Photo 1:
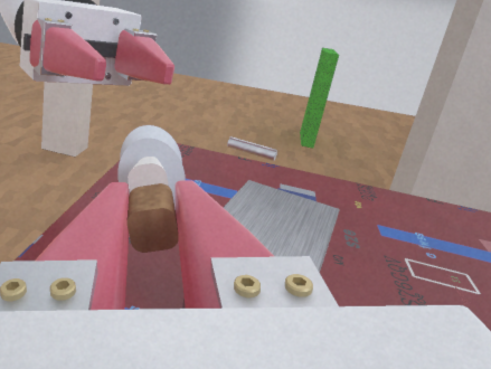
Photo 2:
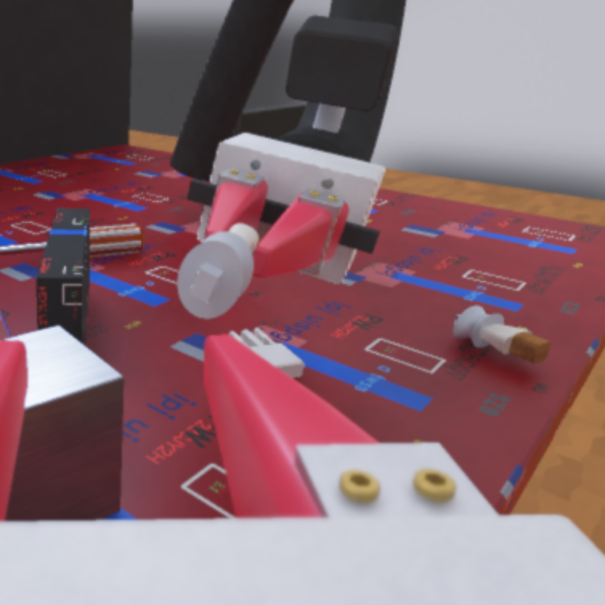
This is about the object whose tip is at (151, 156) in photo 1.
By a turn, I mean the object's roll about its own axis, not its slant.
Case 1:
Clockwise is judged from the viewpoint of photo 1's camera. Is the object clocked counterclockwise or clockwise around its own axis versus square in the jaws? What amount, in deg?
Counterclockwise, 8.1°
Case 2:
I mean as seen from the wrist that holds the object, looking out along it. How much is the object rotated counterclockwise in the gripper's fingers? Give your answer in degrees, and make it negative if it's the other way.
8.1
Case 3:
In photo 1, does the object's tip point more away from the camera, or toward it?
Away
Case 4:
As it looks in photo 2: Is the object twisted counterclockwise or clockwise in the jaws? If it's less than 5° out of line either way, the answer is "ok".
Clockwise
